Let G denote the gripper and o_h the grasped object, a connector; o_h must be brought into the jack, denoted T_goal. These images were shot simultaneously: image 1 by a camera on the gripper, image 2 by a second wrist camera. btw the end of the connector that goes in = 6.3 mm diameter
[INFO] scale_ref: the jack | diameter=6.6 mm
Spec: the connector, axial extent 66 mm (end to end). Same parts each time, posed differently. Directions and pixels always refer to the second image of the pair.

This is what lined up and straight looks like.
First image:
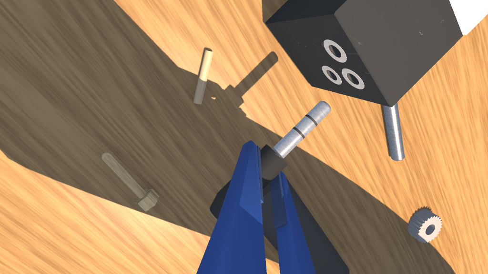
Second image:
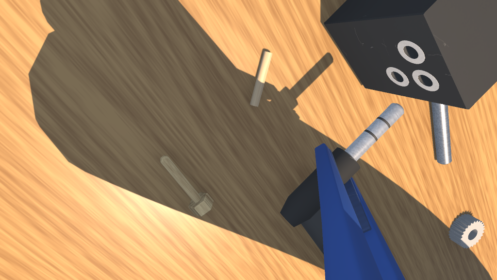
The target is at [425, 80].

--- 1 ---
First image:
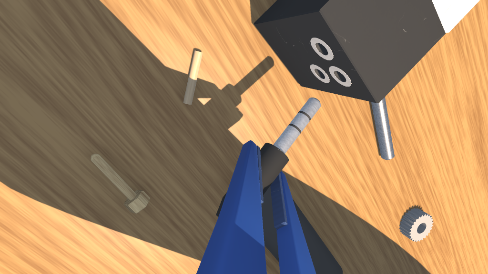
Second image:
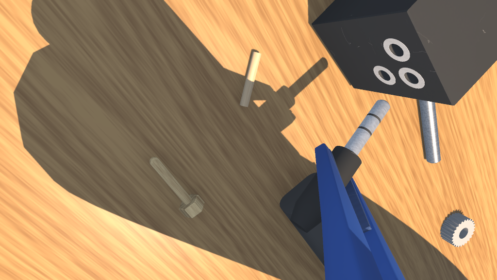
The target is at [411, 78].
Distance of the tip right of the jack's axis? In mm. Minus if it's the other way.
-1
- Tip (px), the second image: [384, 103]
